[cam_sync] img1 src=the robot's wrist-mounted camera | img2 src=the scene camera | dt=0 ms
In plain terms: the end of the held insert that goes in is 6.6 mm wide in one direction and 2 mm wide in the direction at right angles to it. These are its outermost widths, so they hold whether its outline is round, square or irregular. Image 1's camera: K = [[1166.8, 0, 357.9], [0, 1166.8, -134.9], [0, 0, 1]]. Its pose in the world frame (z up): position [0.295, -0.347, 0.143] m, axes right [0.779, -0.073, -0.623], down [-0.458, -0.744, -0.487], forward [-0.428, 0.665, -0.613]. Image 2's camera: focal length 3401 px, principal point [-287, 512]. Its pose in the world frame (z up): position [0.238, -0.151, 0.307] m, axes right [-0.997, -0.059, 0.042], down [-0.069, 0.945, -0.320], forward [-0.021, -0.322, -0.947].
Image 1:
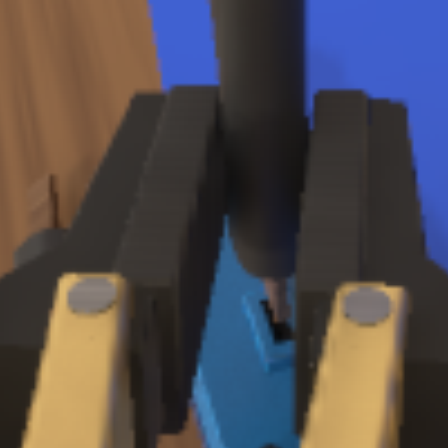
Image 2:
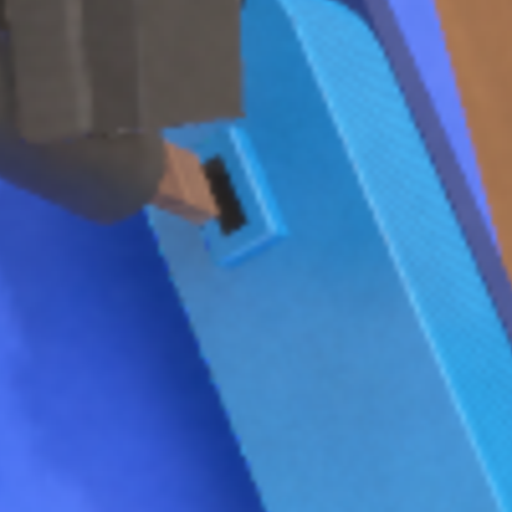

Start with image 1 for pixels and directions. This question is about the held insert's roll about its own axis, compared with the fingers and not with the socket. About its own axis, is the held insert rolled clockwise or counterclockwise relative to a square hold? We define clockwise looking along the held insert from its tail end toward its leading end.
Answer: Counterclockwise

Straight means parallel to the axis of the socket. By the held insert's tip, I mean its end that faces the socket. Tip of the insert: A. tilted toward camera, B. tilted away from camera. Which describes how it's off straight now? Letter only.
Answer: B

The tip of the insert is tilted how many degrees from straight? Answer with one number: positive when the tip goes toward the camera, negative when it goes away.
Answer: -5°

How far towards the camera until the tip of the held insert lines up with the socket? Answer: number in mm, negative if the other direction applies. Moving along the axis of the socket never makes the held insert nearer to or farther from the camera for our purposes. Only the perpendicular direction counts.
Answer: 0.0

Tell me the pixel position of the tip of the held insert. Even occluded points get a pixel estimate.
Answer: [276, 301]

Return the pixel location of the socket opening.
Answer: [277, 319]

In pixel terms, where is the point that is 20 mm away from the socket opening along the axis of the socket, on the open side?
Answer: [271, 226]

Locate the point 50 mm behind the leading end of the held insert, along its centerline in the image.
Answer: [260, 62]

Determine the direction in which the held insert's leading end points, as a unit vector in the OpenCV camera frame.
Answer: [-0.01, 0.77, 0.63]

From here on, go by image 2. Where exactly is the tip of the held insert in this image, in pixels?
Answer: [199, 190]

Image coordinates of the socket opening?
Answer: [221, 195]

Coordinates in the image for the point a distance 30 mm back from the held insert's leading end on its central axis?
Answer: [25, 115]

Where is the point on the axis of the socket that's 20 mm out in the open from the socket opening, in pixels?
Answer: [113, 168]

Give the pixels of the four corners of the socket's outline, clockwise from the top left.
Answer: [195, 167], [220, 152], [249, 223], [223, 238]

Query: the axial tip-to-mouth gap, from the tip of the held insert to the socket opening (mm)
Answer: 4.1 mm

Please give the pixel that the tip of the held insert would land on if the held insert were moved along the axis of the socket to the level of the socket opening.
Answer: [221, 195]

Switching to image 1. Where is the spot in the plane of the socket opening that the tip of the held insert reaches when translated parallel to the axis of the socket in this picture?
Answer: [277, 319]
